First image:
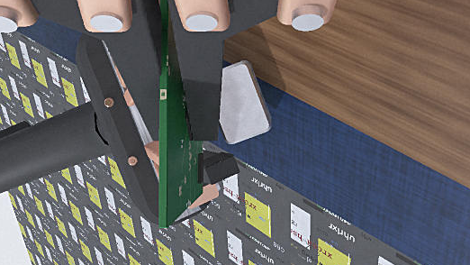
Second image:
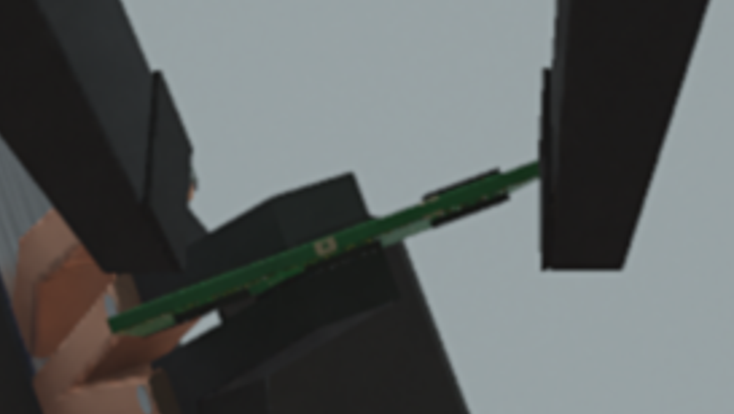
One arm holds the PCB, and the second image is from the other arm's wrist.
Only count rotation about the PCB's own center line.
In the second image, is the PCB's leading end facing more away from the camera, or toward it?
Toward

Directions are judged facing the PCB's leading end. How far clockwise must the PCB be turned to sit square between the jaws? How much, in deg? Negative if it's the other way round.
0.1

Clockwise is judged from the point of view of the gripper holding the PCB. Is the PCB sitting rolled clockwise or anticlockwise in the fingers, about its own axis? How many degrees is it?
Clockwise, 0.1 degrees
